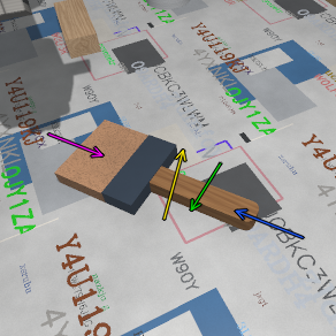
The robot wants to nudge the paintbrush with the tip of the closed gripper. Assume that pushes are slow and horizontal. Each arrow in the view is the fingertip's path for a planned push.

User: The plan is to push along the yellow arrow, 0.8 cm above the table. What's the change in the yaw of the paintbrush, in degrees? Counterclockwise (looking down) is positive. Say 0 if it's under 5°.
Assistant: 48
